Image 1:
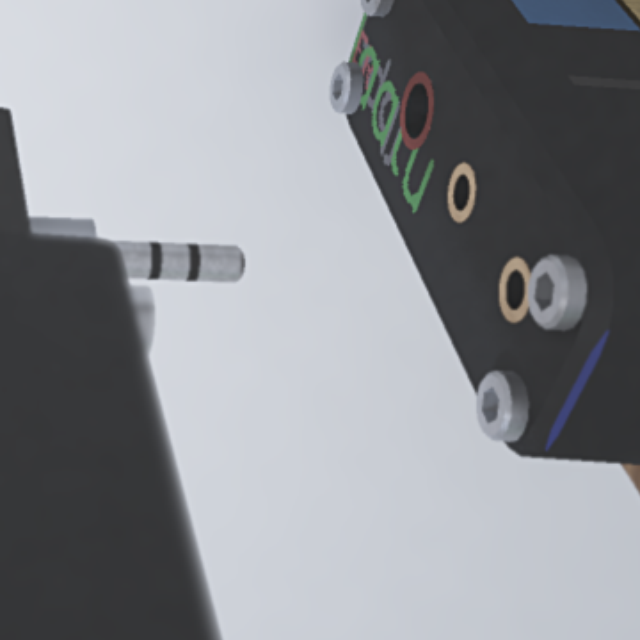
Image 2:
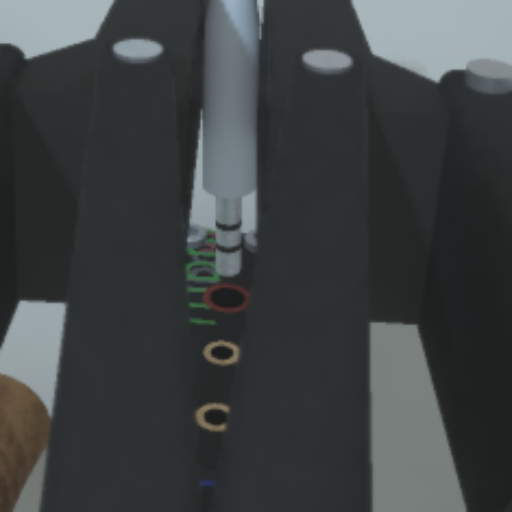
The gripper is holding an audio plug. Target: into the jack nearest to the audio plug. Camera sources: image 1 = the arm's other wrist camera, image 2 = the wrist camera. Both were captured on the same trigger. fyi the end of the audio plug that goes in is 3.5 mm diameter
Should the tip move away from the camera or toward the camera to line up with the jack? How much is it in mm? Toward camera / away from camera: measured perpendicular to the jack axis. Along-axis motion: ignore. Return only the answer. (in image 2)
Toward, 0.4 mm
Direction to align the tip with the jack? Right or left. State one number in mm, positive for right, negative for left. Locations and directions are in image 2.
-0.4
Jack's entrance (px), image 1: x=515, y=290
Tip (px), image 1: x=241, y=264
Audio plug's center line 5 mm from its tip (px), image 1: x=187, y=262
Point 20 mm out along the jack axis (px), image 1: x=300, y=274
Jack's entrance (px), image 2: x=216, y=417
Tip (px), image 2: x=227, y=271
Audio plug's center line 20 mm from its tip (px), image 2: x=229, y=145
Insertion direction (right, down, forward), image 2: [-0.05, 0.91, 0.40]
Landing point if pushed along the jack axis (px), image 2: x=219, y=415
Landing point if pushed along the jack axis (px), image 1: x=515, y=283
